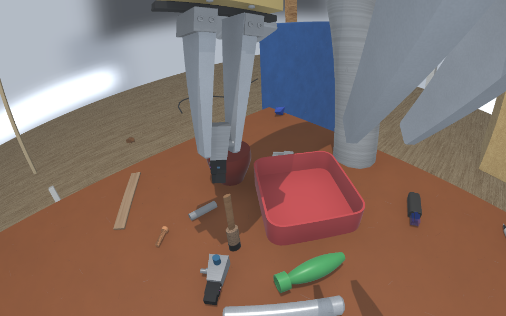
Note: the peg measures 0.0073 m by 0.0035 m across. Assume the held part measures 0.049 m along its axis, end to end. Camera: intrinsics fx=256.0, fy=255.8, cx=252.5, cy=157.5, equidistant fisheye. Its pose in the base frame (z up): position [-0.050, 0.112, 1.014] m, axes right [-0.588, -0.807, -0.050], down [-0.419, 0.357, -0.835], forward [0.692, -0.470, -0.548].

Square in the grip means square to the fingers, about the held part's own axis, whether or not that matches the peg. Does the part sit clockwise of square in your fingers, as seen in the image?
Yes
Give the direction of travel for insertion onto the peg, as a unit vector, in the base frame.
[0.00, 0.00, -1.00]
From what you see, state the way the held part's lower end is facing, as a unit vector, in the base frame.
[-0.14, 0.20, -0.97]
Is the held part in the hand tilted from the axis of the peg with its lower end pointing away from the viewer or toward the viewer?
toward
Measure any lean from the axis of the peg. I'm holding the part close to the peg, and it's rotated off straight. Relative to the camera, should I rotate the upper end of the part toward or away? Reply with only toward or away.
toward
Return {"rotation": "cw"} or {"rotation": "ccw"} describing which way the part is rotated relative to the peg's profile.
{"rotation": "cw"}
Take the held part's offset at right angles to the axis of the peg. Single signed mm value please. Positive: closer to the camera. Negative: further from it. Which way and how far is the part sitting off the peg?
-6.4
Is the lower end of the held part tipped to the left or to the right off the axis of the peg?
left
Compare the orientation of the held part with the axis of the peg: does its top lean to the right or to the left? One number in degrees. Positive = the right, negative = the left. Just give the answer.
7
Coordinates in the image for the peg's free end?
(226, 195)
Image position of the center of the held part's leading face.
(218, 181)
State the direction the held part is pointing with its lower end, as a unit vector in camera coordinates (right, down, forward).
[-0.03, 0.94, 0.34]
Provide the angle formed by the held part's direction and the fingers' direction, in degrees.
0°
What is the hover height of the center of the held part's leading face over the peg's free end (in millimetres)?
11.8 mm
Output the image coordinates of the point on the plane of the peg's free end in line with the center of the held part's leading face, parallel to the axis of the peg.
(220, 191)
